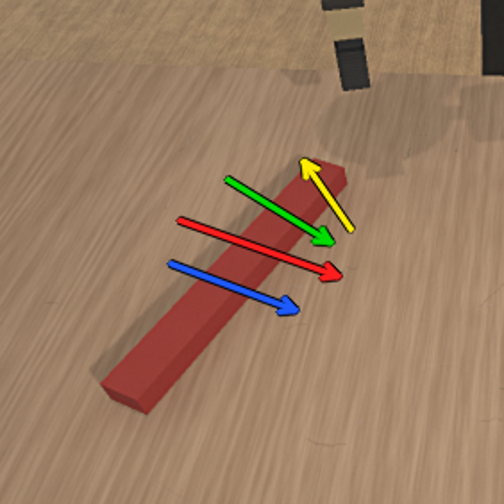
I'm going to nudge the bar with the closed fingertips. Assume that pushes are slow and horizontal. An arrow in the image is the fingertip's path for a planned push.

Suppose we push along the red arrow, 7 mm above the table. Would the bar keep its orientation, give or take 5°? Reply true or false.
false
